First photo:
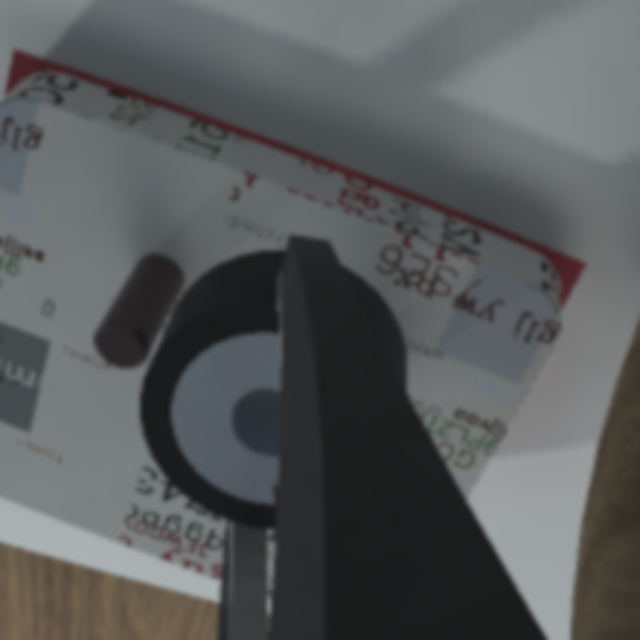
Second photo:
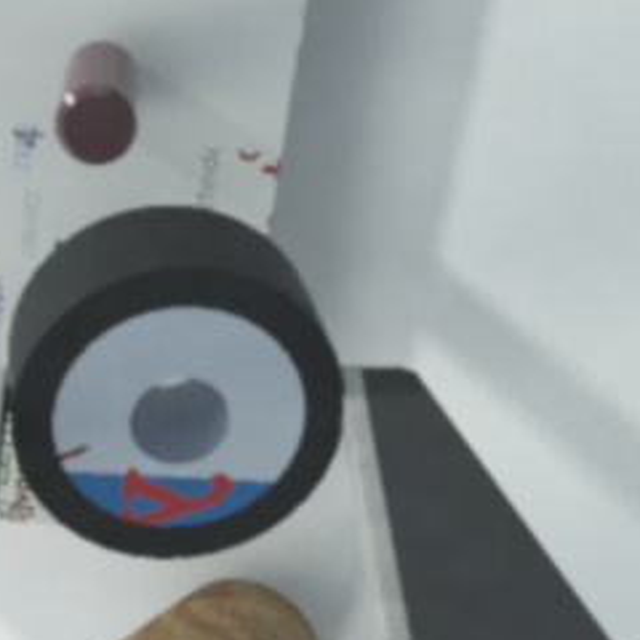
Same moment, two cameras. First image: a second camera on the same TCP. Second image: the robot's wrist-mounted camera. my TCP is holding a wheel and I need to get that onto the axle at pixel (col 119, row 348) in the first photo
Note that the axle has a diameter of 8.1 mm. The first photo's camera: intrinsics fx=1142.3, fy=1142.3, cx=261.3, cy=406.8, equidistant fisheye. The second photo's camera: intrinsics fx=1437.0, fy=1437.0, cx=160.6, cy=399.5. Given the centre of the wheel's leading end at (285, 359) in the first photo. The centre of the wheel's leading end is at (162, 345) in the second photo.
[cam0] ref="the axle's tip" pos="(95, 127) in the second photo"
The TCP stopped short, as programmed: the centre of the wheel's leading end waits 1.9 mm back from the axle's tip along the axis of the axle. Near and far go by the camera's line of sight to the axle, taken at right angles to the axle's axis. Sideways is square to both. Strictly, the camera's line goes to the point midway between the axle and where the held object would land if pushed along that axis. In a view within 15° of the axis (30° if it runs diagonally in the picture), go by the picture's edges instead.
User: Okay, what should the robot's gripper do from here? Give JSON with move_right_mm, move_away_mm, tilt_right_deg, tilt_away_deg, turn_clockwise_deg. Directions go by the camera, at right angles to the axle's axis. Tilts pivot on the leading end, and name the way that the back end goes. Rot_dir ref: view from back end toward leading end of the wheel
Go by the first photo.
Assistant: {"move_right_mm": -20.8, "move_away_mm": 10.8, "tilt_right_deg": -2, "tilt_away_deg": 6, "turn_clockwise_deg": 0}
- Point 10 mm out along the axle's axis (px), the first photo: (96, 389)
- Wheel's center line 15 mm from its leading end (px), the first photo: (271, 420)
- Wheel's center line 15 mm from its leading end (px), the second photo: (179, 418)
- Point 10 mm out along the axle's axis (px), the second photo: (91, 158)
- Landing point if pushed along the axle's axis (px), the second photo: (162, 338)
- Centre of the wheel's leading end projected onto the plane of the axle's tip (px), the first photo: (287, 352)
